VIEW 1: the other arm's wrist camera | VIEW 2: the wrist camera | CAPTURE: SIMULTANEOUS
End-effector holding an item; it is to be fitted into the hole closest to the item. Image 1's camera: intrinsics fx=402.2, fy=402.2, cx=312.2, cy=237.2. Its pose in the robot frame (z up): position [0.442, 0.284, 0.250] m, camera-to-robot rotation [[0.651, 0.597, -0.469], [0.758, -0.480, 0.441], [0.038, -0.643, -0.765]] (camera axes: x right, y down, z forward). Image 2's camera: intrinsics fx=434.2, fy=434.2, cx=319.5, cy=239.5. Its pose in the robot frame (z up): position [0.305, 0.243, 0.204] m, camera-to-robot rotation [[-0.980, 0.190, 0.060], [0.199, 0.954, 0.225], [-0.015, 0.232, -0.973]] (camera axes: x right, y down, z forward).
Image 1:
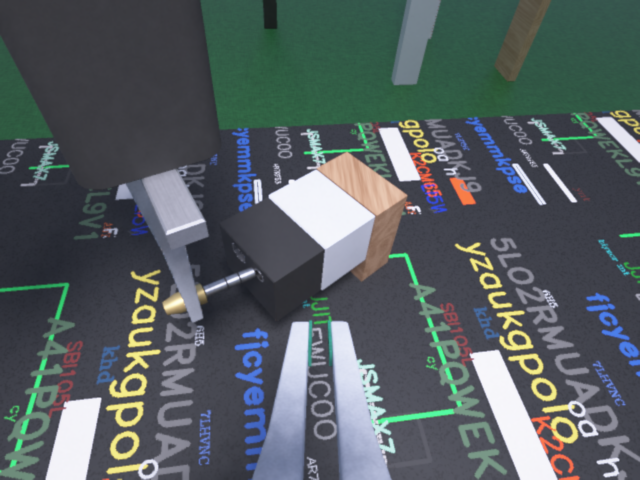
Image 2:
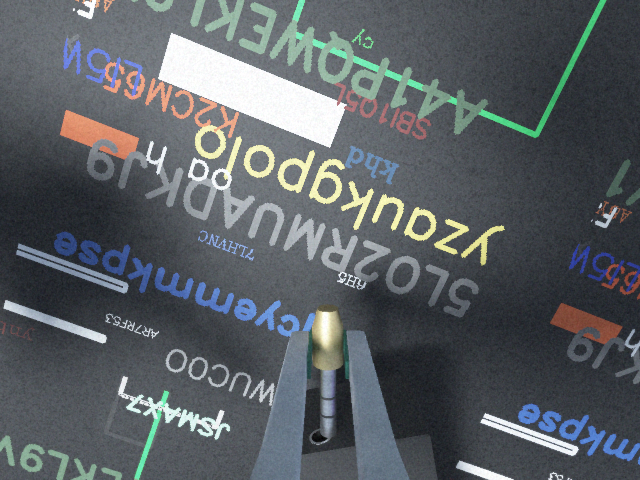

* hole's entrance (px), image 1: (258, 275)
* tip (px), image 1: (254, 271)
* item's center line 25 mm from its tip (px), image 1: (212, 289)
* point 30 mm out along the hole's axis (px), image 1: (212, 304)
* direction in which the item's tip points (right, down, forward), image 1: [0.87, -0.35, 0.36]
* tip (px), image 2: (328, 433)
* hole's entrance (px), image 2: (320, 436)
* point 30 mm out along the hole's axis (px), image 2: (304, 365)
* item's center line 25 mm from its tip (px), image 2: (328, 374)
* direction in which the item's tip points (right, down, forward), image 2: [0.01, 0.97, 0.25]
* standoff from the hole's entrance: 0.6 mm
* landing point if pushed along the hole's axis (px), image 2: (329, 435)
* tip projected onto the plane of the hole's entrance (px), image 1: (255, 271)
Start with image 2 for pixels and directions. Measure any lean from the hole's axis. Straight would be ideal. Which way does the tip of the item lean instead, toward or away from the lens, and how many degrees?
Away from the lens, 3°
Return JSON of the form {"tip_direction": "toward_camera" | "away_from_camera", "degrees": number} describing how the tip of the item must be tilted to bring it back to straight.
{"tip_direction": "toward_camera", "degrees": 3}
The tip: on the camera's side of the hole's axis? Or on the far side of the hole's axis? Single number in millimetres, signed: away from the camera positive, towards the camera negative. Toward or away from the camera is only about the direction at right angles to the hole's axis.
-0.8
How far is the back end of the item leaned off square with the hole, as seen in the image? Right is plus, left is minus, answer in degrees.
10°
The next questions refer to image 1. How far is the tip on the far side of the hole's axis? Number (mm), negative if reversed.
1.5
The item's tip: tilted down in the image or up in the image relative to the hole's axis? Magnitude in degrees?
10° down
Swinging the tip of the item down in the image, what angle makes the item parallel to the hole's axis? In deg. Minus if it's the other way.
-10
